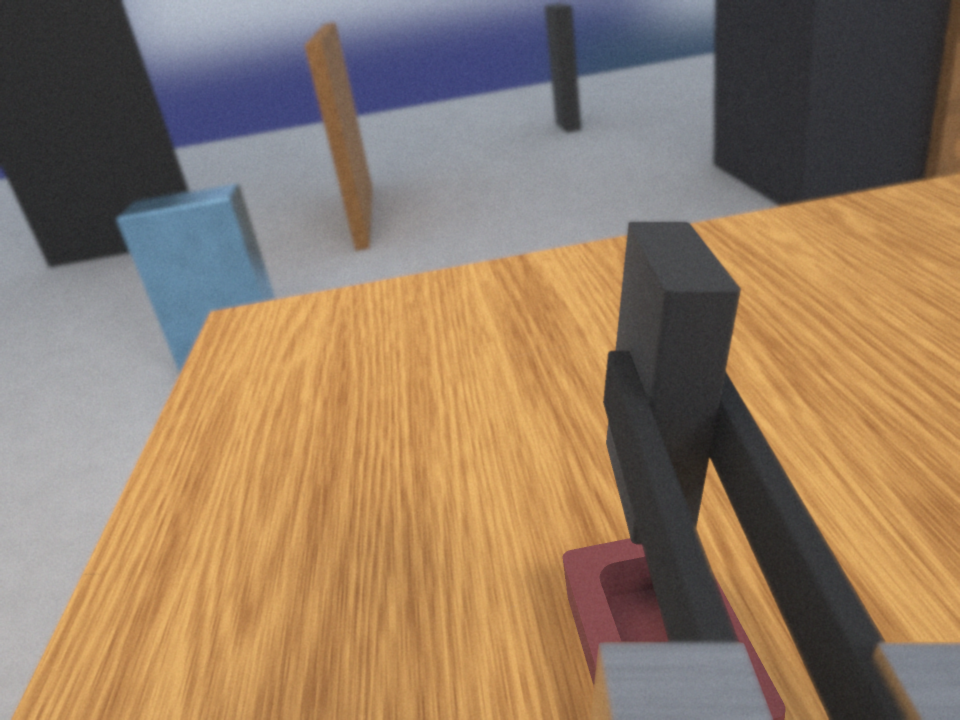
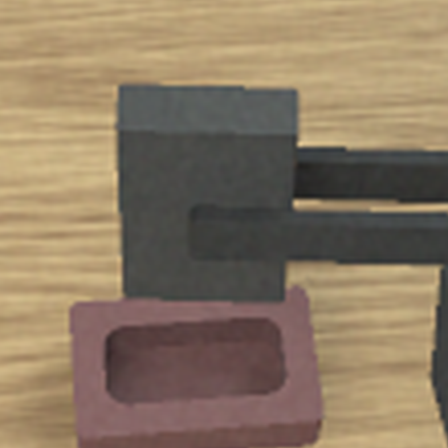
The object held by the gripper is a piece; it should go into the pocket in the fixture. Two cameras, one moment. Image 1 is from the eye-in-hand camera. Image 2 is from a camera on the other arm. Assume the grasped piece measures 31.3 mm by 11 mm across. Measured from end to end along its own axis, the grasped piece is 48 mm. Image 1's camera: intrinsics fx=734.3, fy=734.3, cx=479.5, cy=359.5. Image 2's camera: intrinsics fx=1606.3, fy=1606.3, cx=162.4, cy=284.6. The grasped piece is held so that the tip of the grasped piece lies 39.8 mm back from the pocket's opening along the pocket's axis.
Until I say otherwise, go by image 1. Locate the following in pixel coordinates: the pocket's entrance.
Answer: (659, 622)
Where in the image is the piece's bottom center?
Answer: (645, 487)
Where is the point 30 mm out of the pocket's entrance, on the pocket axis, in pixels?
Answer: (655, 519)
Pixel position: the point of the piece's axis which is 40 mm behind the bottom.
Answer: (672, 297)
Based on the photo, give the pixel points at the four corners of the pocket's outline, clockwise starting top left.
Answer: (594, 566), (670, 551), (738, 690), (645, 709)
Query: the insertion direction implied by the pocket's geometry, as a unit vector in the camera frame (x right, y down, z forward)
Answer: [0.15, 0.86, 0.49]
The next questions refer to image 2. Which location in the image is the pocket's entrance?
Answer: (194, 359)
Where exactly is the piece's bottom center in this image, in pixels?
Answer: (204, 278)
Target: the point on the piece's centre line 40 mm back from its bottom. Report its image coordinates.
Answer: (207, 140)
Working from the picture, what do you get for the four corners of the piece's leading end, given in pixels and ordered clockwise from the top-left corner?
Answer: (125, 254), (284, 258), (284, 303), (122, 299)
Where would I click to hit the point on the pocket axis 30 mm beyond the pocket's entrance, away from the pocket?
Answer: (196, 294)
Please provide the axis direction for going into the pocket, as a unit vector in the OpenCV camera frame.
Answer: [0.00, 0.48, 0.88]
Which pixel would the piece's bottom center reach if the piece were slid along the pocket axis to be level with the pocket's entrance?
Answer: (200, 367)
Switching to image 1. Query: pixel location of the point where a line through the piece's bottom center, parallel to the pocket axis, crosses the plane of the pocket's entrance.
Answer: (652, 628)
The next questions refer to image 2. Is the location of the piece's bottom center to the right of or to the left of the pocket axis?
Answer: right
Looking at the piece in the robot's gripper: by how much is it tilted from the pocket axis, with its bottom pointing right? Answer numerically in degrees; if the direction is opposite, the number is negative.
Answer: 1
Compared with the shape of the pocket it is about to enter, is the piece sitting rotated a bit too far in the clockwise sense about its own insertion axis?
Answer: Yes
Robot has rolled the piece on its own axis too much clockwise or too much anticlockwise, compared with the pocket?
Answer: clockwise
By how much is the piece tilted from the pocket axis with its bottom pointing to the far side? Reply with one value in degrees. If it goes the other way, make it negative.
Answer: -8
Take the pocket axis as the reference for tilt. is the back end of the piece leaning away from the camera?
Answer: yes
